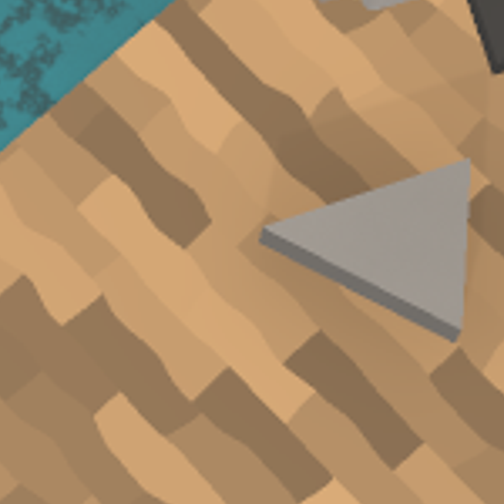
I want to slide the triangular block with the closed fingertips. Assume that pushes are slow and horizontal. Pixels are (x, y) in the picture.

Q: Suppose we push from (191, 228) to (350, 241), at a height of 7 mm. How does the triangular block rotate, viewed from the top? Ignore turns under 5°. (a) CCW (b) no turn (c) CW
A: b
